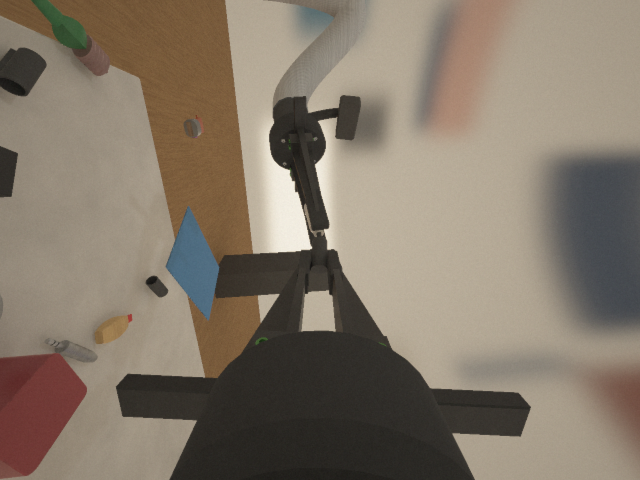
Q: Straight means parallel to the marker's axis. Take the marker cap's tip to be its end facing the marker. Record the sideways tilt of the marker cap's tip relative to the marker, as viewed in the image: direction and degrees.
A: Right, 14°
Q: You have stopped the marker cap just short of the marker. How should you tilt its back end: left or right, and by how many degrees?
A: Right, 14°
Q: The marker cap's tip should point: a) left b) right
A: a
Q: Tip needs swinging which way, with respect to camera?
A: Away from the camera.
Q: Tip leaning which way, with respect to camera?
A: Toward the camera.
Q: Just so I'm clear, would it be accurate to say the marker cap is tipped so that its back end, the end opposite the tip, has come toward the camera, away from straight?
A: No
